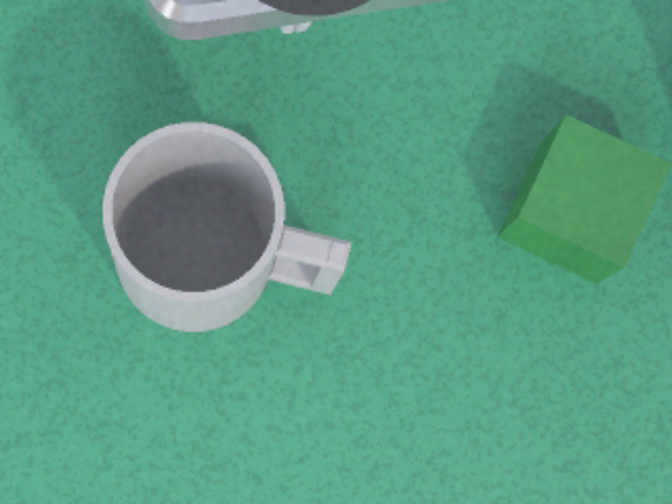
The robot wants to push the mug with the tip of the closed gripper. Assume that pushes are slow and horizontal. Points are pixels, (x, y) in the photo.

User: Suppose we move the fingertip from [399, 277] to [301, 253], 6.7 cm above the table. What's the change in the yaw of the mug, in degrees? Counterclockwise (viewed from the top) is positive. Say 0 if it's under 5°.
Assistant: 0

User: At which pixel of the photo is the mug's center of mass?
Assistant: [208, 240]

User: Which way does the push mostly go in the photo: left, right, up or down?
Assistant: left
